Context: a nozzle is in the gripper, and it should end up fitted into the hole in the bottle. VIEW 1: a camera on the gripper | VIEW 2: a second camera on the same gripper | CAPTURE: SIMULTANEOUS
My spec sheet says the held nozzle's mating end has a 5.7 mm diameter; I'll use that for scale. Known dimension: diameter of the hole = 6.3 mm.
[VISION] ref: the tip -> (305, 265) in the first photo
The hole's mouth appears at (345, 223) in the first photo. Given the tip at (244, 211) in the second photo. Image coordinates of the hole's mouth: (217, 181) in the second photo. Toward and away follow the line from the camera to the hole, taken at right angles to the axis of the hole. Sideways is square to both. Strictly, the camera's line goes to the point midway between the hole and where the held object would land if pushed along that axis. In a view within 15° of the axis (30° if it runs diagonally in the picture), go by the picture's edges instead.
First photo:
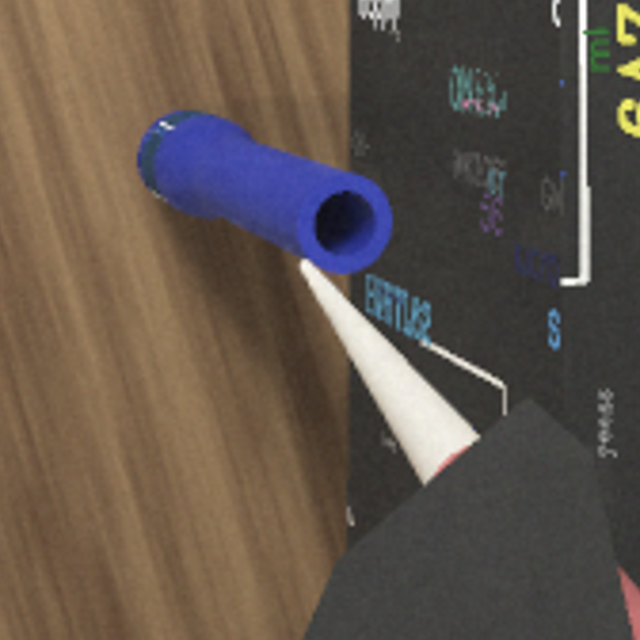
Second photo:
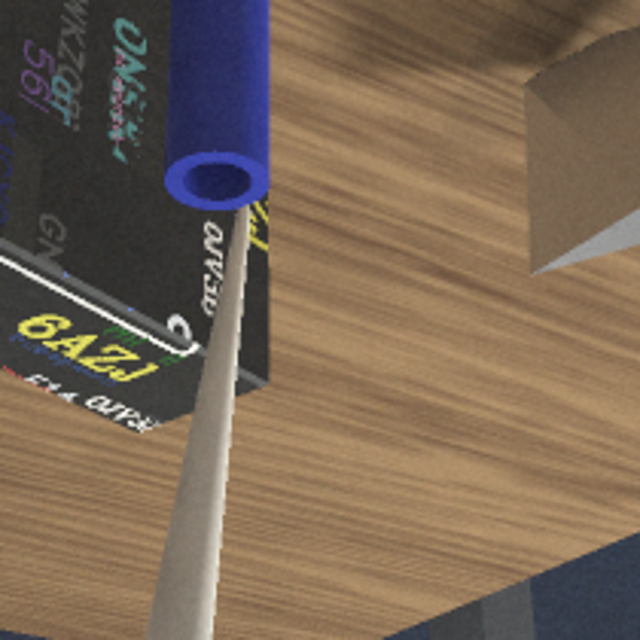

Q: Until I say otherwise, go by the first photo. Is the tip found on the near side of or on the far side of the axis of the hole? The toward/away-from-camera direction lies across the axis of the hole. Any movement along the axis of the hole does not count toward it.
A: Near side
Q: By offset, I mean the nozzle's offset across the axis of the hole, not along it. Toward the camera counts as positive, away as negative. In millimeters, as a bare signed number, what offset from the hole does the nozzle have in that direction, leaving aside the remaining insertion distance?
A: 3.7
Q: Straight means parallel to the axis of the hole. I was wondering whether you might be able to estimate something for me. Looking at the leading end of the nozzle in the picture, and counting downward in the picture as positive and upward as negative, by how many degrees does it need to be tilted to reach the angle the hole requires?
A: +9°
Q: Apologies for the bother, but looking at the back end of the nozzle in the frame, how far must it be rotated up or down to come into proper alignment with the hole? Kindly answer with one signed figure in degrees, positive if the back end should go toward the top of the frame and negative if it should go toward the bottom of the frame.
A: +9°
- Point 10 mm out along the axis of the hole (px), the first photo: (372, 235)
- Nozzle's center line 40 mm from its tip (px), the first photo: (429, 430)
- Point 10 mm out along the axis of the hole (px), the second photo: (215, 276)
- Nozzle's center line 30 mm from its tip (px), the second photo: (196, 518)
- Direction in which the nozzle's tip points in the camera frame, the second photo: [0.13, -0.77, 0.63]
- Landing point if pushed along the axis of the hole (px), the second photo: (244, 145)
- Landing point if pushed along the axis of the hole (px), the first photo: (288, 256)
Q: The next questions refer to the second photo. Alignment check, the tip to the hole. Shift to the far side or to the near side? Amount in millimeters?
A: Far side, 5.9 mm
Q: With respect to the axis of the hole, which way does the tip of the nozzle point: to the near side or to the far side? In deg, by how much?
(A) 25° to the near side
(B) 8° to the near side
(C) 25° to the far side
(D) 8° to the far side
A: D
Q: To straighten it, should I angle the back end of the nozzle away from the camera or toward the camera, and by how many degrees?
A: Away from the camera, 8 degrees
